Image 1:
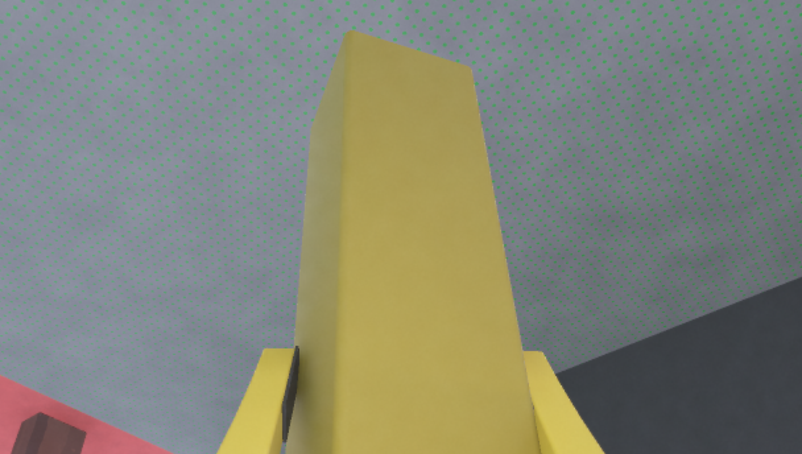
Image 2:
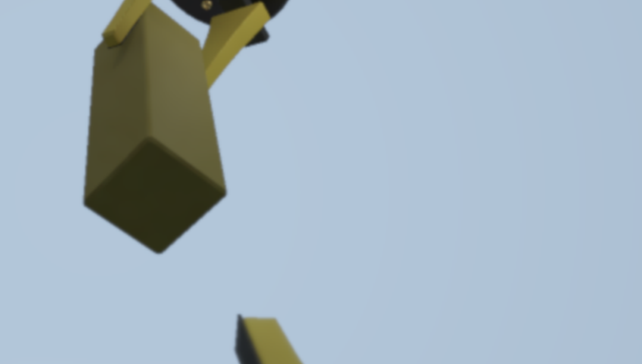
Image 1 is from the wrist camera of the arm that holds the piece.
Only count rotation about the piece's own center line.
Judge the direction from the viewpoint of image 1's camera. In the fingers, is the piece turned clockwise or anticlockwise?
Clockwise
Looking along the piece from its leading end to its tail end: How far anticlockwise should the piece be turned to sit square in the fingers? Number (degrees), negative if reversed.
-18.5
